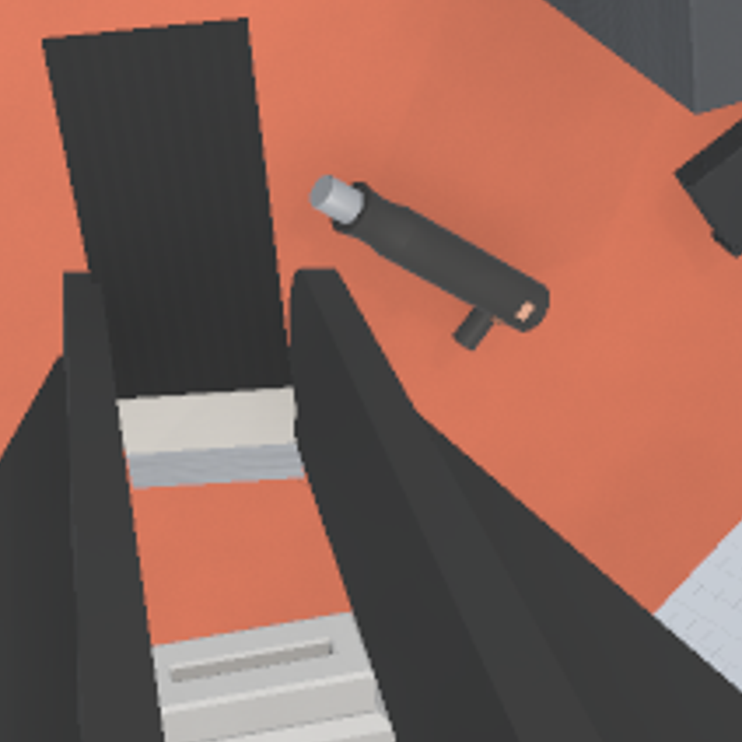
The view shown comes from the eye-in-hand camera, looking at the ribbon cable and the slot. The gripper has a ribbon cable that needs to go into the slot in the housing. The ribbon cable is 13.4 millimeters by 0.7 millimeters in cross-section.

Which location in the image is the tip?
(217, 479)

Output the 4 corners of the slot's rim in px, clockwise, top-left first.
(171, 667), (329, 639), (333, 651), (174, 679)

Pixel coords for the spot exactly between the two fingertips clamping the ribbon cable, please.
(192, 333)

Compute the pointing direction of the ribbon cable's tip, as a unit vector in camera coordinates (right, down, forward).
[0.17, 0.78, 0.60]

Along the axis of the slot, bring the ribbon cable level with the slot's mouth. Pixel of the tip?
(220, 667)

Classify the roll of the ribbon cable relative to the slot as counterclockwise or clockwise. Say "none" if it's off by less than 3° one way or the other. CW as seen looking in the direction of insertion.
clockwise

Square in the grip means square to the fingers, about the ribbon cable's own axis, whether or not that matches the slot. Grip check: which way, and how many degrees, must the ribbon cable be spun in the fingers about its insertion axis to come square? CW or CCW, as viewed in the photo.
CCW 5°

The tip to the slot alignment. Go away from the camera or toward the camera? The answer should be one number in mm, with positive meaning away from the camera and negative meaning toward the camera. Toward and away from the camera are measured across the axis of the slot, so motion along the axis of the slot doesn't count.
1

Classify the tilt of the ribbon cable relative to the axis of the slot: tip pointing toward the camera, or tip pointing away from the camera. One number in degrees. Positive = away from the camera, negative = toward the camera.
2

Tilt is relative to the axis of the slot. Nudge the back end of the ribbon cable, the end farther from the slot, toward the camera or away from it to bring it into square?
Away from it
